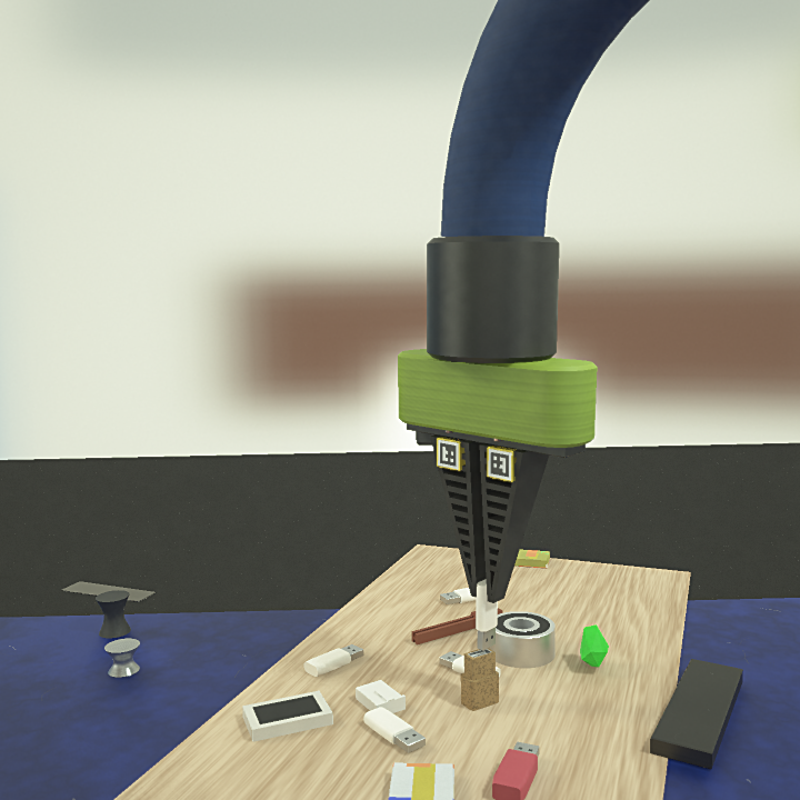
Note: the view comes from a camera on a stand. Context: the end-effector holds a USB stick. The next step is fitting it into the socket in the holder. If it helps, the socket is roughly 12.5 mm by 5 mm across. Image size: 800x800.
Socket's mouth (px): (479,653)
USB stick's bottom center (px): (486,646)
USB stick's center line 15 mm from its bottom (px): (486,622)
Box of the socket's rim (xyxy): [468, 648, 490, 657]
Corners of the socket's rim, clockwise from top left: (468,654), (485,648), (490,652), (473,657)
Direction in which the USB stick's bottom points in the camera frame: [0.00, 0.99, 0.16]
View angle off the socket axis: 65°
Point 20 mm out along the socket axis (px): (479,620)
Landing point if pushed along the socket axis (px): (486,651)
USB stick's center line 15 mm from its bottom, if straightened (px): (486,622)
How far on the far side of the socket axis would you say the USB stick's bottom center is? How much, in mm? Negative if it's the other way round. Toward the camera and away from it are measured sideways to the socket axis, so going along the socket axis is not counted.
3
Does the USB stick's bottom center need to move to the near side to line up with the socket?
Yes
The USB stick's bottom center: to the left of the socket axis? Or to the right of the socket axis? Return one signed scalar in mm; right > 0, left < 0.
4
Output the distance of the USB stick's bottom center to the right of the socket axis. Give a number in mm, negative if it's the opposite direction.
4
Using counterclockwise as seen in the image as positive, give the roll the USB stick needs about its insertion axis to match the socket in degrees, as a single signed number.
-16
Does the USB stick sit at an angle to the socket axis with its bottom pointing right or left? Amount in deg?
1° left
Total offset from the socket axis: 5 mm
